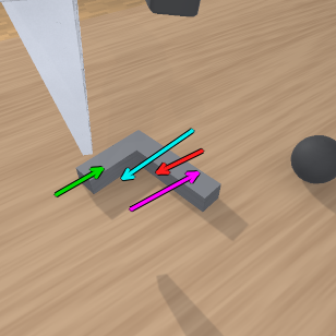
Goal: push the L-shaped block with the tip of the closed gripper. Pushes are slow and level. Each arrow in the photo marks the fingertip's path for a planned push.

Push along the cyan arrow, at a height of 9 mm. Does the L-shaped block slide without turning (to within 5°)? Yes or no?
No
